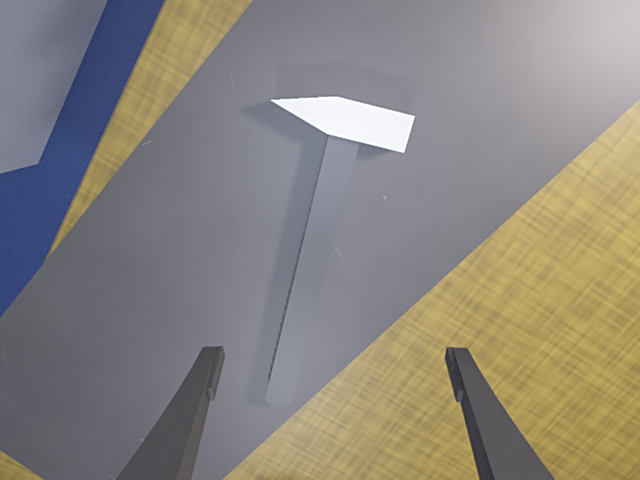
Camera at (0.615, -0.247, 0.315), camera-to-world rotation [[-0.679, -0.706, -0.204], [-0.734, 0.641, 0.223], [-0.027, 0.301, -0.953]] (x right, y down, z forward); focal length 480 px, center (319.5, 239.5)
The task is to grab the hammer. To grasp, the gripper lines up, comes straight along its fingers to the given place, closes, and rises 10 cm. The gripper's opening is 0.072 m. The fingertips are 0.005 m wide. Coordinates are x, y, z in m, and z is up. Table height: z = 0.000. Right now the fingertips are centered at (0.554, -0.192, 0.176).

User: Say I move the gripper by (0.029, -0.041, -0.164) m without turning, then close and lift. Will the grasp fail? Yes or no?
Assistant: No

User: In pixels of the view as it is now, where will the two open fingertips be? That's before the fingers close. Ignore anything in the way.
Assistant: (293, 143) and (409, 142)

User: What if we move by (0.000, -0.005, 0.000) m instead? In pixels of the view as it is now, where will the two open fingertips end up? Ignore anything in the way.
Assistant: (234, 342) and (457, 343)

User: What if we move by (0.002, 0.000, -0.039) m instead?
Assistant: (241, 297) and (420, 297)

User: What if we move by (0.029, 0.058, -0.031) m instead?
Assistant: (90, 348) and (267, 349)

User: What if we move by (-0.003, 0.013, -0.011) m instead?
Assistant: (213, 362) and (415, 363)

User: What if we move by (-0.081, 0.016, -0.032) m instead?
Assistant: (349, 458) and (517, 460)

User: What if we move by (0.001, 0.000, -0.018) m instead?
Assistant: (231, 323) and (430, 323)

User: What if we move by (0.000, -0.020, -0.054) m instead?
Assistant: (284, 257) and (454, 256)

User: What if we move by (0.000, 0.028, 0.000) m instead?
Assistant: (168, 399) and (380, 400)
